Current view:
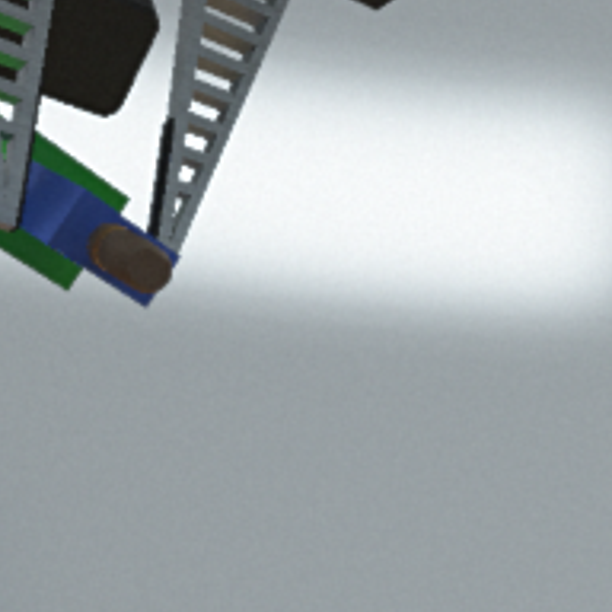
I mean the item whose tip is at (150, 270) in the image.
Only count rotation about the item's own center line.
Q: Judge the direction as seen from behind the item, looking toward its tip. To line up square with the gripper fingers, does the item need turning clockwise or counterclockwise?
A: Clockwise
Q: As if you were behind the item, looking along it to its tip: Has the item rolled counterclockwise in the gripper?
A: Yes
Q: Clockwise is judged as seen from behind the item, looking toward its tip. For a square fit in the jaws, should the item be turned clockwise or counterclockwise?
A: Clockwise
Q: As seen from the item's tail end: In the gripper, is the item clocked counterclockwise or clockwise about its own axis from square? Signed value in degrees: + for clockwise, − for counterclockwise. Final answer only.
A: -18
